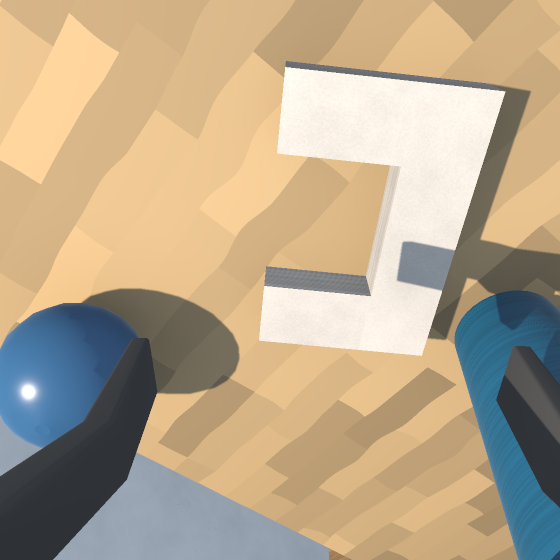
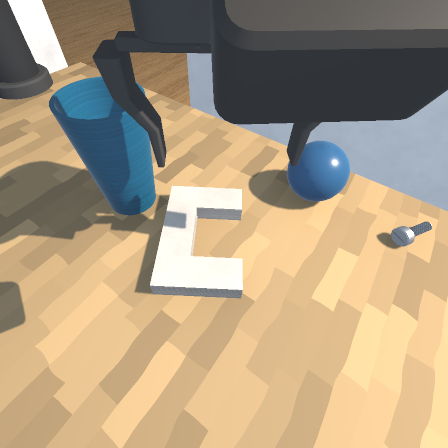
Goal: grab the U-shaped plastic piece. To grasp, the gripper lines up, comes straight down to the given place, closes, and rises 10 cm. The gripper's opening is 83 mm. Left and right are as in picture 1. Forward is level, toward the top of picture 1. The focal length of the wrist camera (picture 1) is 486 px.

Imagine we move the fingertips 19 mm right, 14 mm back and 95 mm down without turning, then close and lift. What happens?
It's held firmly, and lifts cleanly.
